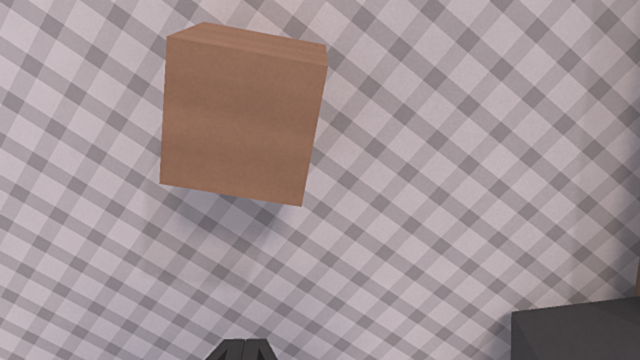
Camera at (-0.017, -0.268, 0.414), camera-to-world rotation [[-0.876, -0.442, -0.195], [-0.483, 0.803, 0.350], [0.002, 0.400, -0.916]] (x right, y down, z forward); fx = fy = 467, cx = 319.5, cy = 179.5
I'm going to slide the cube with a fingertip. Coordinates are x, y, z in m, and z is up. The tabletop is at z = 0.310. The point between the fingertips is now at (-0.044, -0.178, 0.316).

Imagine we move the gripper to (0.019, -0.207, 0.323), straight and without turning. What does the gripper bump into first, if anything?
Nothing

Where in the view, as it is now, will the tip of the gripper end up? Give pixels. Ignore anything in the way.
(25, 164)
